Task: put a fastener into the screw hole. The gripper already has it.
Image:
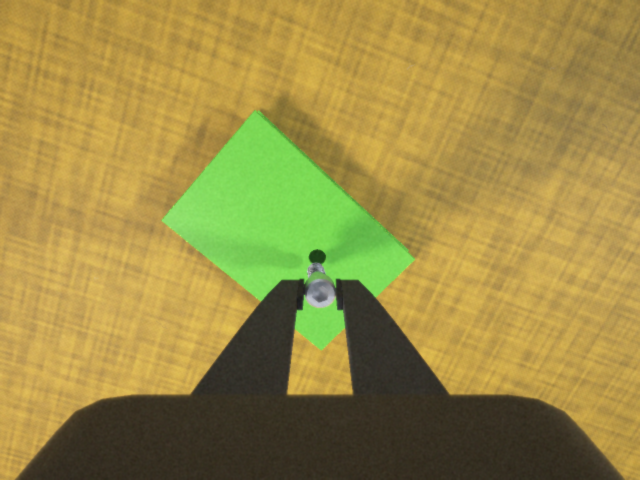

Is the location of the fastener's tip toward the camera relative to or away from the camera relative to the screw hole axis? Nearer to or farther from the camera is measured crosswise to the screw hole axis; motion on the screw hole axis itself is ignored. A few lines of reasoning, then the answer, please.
Tip at (315, 270), screw hole at (317, 257)
Gap along the axis ≈ 8.8 mm
Pushed straight in, it lands at (315, 264)
Its miss has a component of 6.4 px away from the camera
Scale that way ≈ 2.03 px/mm
Offset = 6.4 / 2.03 = 3.2 mm
Answer: away
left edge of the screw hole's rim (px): (308, 258)
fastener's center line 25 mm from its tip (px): (320, 293)
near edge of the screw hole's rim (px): (316, 249)
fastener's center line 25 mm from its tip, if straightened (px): (316, 292)
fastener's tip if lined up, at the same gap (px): (317, 263)
